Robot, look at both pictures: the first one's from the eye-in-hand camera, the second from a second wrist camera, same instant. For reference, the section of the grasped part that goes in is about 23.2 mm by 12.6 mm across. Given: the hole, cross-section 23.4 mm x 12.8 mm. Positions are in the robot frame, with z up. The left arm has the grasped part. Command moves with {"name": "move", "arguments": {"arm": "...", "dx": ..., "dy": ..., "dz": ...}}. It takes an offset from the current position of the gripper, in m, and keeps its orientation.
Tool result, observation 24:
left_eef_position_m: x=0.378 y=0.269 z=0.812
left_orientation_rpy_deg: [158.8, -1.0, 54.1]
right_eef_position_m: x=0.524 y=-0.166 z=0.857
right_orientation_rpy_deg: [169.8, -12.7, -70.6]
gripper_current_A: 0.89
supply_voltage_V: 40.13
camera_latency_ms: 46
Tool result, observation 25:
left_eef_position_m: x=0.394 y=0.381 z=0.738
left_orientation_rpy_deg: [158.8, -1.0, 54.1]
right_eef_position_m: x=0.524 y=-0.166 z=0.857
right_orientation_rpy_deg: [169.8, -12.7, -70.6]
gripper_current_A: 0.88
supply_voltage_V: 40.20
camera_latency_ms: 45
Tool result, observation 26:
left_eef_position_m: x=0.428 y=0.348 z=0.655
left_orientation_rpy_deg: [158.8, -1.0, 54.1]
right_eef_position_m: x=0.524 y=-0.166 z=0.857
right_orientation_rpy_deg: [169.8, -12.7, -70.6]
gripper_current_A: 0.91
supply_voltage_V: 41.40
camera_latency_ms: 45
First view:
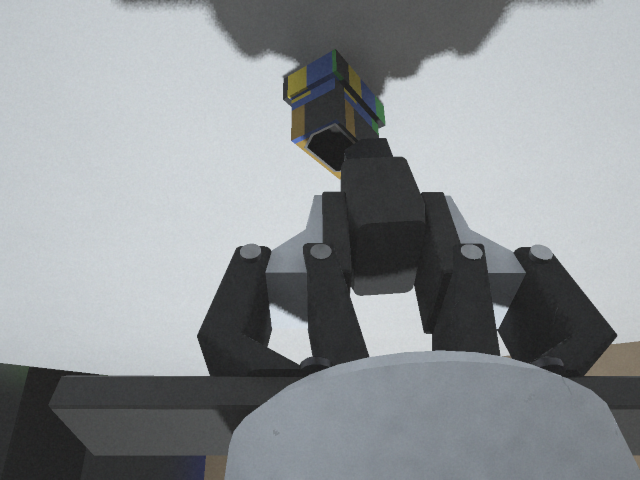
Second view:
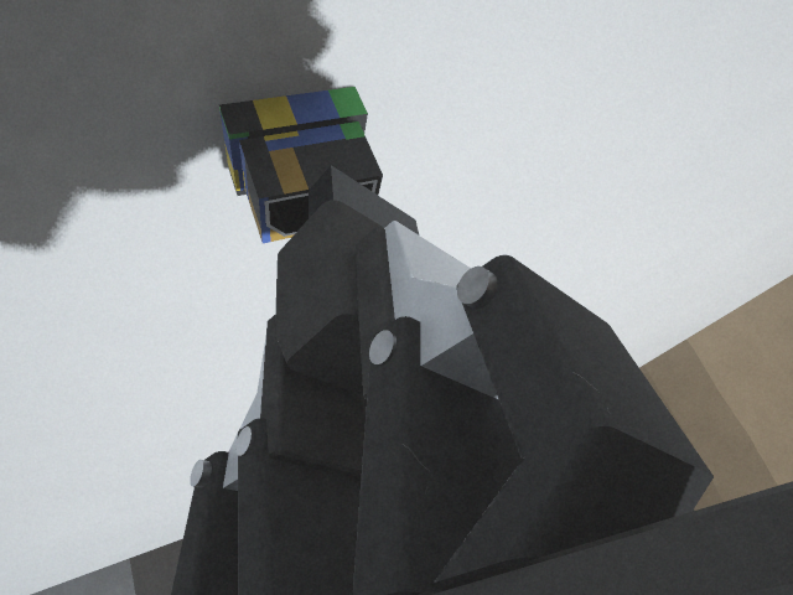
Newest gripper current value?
0.91 A
